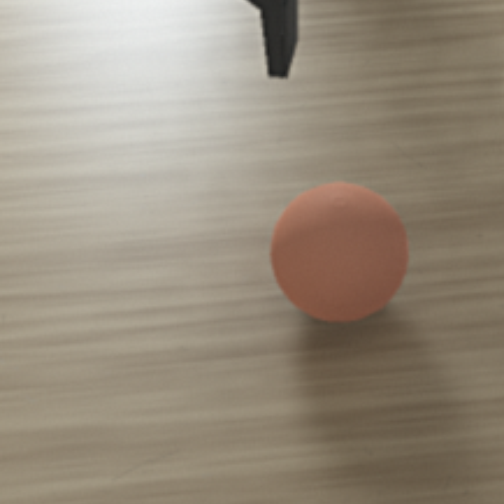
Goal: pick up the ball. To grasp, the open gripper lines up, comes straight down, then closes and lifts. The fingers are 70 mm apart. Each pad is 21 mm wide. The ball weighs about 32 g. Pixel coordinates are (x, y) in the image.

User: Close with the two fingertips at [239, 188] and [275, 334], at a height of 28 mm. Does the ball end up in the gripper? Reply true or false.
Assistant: false
